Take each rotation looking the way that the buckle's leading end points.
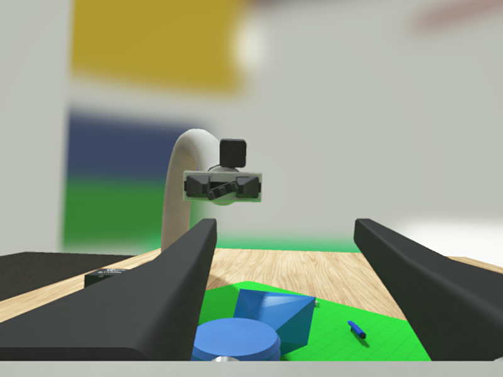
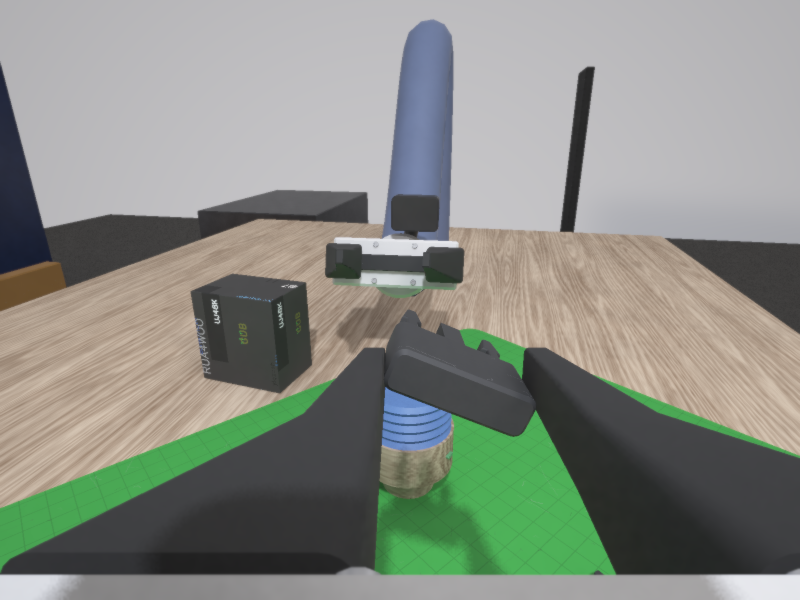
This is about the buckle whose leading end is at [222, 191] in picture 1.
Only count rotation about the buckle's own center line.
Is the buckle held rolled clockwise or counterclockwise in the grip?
Clockwise

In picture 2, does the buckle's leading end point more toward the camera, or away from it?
Away

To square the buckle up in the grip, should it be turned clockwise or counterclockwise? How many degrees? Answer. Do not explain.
Counterclockwise, 23°
